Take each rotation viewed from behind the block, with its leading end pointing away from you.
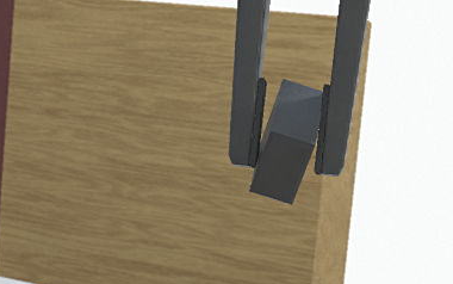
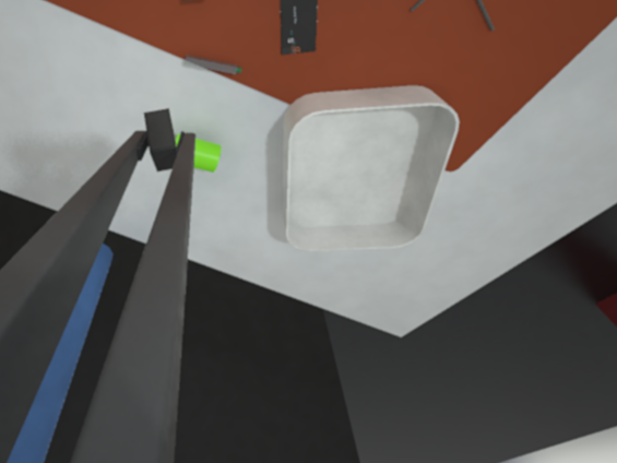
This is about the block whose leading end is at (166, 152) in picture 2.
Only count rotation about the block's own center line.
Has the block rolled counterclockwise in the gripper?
yes
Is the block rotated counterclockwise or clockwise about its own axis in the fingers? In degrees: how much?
counterclockwise, 14 degrees
